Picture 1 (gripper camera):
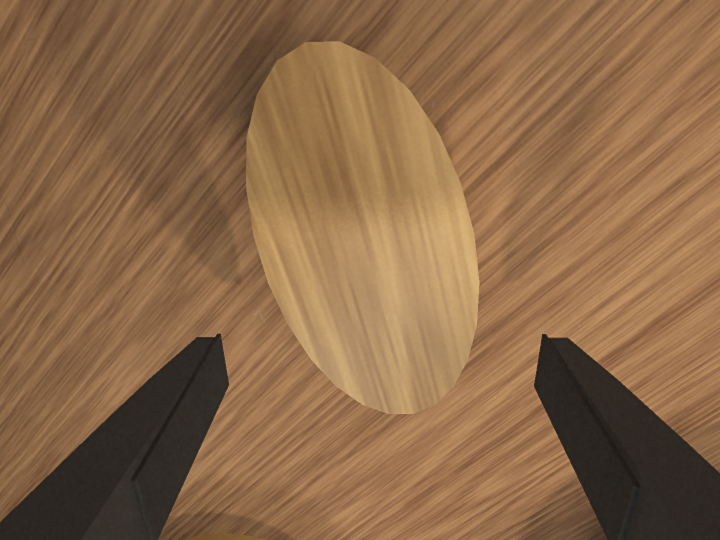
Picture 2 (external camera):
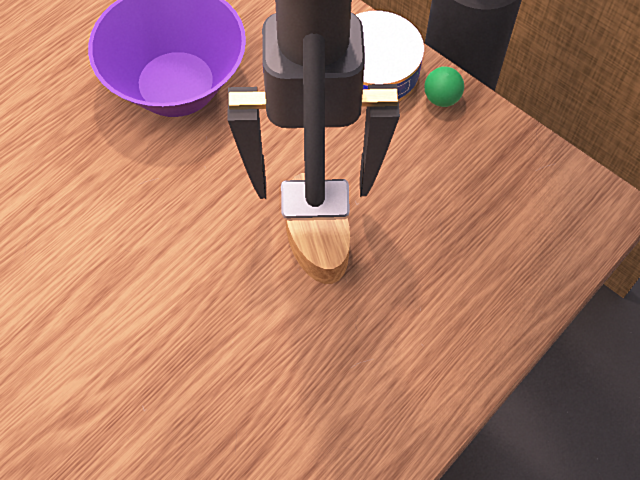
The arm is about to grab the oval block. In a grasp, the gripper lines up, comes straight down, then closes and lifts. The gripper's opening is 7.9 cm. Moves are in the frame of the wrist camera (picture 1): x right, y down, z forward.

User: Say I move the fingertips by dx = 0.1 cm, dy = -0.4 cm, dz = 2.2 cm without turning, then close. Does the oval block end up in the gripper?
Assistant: Yes.
